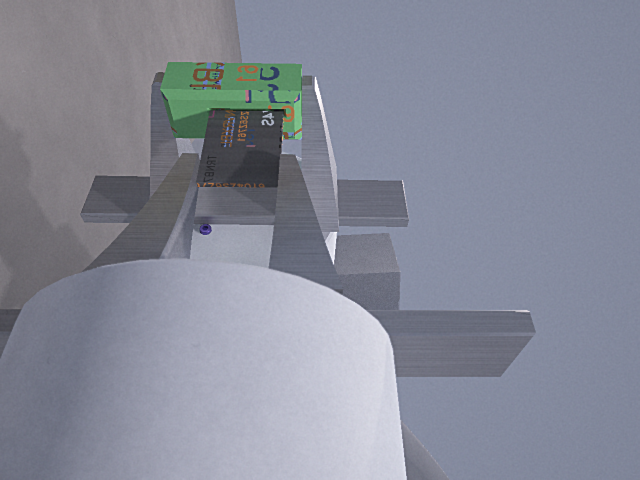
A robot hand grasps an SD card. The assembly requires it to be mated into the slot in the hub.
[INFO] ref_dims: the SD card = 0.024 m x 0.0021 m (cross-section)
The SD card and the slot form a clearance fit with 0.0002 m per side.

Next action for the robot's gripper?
It's lined up and straight, so push it straight in.
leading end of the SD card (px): (247, 113)
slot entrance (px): (247, 113)
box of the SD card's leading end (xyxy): [209, 110, 283, 116]
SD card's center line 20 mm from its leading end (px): (241, 156)
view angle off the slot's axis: 40°
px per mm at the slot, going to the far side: 2.4
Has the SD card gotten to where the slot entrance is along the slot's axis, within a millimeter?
yes
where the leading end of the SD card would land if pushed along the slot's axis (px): (247, 112)
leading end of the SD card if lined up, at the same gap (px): (246, 113)
